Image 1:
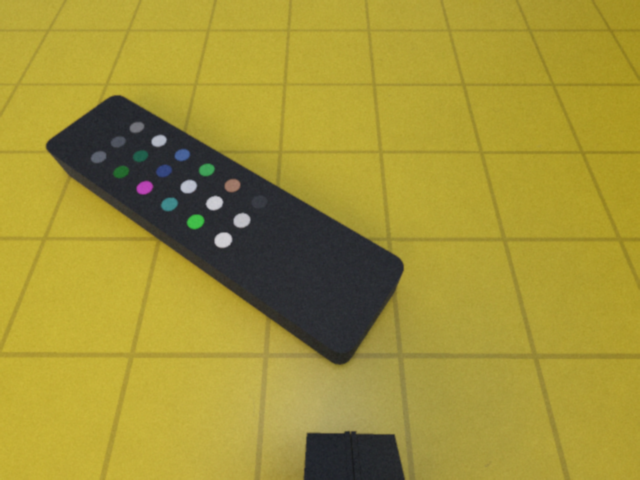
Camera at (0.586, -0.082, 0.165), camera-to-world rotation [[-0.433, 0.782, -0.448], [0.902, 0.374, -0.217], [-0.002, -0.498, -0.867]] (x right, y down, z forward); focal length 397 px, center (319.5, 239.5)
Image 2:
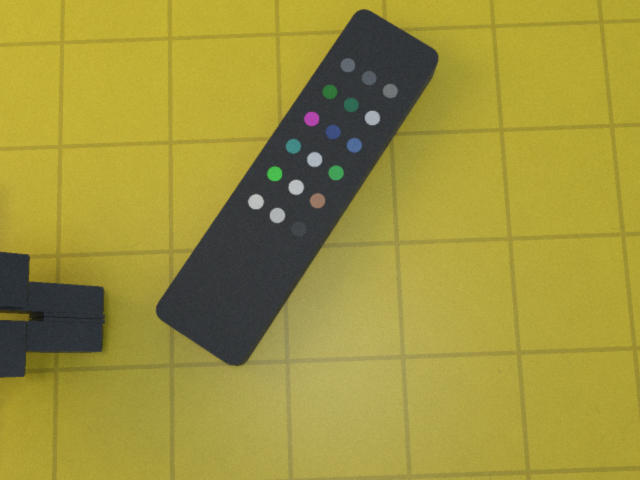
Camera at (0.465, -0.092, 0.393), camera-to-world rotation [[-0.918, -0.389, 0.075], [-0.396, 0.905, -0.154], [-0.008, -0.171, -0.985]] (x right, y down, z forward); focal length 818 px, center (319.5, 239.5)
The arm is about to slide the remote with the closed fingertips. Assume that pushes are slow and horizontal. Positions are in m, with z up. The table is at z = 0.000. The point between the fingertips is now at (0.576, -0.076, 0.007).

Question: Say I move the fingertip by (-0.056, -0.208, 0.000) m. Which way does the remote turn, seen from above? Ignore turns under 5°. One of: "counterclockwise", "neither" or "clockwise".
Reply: neither

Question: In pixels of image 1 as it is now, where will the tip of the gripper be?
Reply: (29, 147)

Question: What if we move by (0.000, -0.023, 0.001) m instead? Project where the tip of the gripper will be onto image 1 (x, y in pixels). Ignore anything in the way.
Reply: (292, 416)

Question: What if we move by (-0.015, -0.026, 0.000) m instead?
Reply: (302, 373)

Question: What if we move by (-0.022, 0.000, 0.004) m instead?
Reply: (374, 386)
